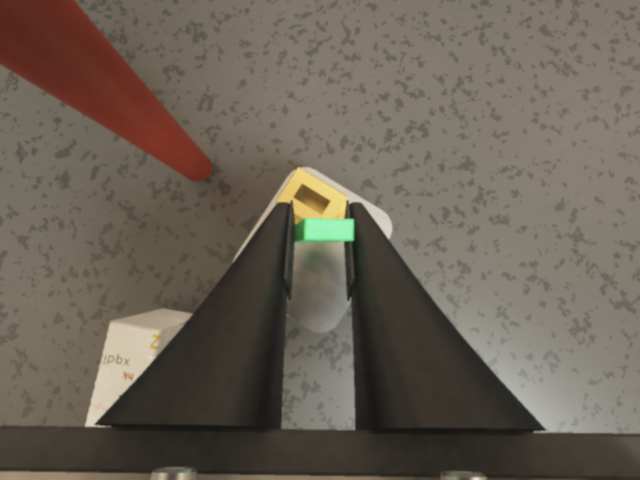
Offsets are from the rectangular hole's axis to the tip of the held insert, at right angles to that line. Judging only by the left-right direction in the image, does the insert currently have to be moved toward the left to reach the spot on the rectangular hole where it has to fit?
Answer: No
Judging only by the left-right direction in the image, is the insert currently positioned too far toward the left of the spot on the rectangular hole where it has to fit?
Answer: Yes
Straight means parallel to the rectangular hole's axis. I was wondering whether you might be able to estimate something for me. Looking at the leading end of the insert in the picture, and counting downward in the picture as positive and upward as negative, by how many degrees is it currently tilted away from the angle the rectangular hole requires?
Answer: -4°
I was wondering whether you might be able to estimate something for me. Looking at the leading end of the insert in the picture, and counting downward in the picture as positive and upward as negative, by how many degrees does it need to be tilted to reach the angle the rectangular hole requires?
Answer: +4°
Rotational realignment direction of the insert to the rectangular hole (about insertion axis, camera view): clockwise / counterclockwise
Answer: clockwise
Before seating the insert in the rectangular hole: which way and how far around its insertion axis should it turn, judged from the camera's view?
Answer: clockwise 32°
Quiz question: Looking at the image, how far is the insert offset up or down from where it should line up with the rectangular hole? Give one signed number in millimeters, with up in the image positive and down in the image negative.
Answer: -15.6 mm
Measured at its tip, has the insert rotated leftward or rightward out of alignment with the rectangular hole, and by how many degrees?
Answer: Leftward, 11°
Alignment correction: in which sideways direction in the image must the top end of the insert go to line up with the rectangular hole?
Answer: Left
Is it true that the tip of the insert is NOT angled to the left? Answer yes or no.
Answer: no
